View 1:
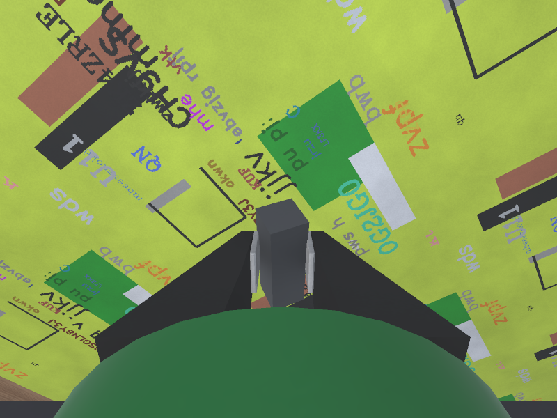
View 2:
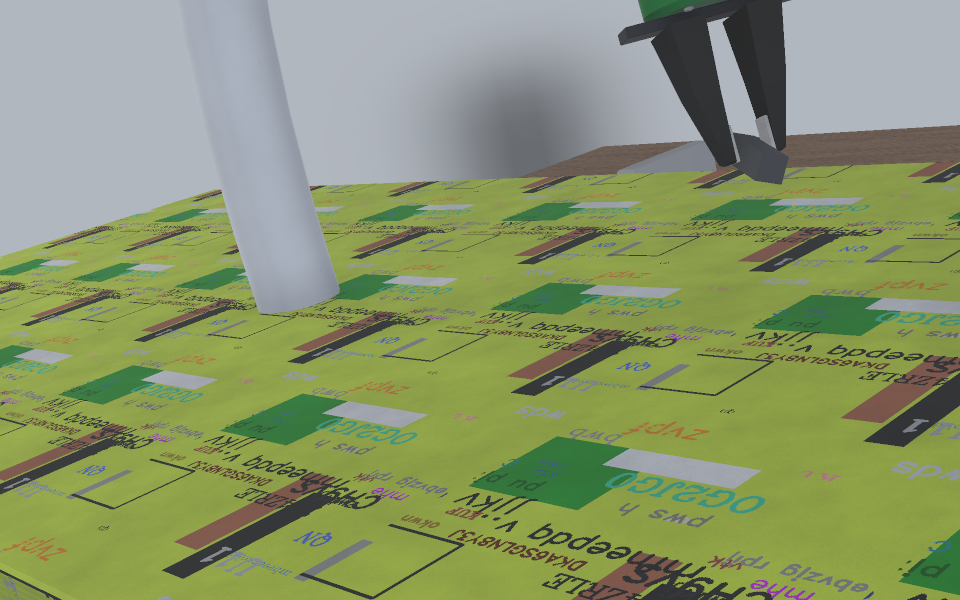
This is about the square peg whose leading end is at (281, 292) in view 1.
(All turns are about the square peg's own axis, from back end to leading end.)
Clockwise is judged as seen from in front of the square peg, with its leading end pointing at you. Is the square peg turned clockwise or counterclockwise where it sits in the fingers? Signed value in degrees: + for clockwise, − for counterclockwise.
24
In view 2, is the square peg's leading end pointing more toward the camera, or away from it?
Toward
